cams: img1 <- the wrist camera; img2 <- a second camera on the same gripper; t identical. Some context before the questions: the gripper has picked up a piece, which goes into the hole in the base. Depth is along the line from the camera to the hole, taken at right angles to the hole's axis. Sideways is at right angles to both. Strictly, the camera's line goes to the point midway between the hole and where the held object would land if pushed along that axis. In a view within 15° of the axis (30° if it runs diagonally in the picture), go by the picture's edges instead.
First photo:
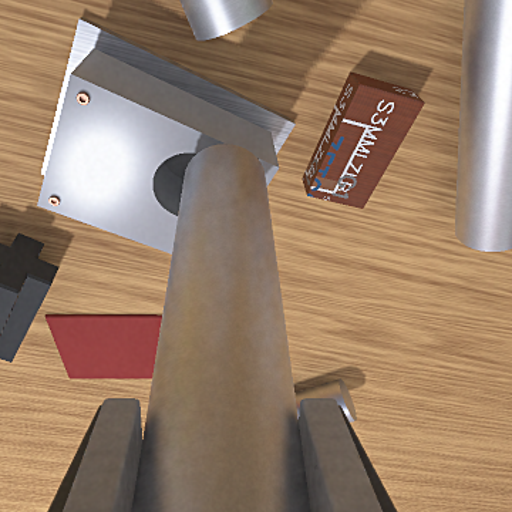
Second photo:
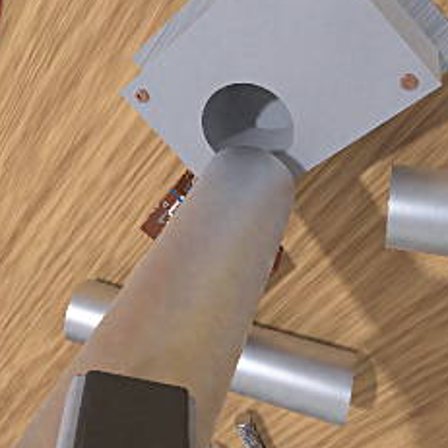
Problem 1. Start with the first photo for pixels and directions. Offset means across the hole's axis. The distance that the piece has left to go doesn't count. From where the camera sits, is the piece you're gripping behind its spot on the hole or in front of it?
In front
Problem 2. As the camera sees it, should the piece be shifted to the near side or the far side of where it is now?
the far side
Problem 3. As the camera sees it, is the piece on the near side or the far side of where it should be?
the near side
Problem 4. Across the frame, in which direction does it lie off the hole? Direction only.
right
